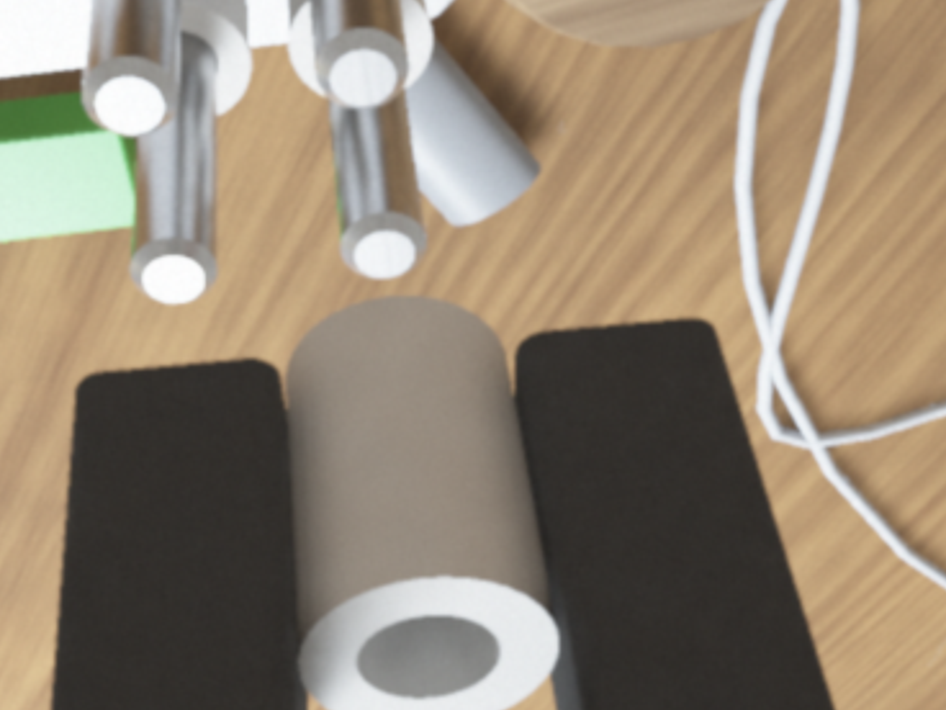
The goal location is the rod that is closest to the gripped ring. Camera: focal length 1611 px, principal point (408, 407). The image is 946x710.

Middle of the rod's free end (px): (363, 78)
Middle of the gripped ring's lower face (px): (396, 374)
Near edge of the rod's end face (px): (360, 50)
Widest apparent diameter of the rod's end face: 65 px
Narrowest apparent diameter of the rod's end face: 54 px
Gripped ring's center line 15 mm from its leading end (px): (418, 562)
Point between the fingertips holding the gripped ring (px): (401, 422)
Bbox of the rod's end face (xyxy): [330, 50, 395, 105]
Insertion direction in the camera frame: [-0.08, -0.72, 0.69]
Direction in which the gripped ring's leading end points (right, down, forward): [-0.09, -0.72, 0.69]
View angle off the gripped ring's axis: 45 degrees
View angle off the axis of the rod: 35 degrees
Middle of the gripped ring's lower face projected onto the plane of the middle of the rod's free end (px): (363, 78)

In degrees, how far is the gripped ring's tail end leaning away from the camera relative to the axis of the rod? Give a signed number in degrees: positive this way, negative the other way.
0

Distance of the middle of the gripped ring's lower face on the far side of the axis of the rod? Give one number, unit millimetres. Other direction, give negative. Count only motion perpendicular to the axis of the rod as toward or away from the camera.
0
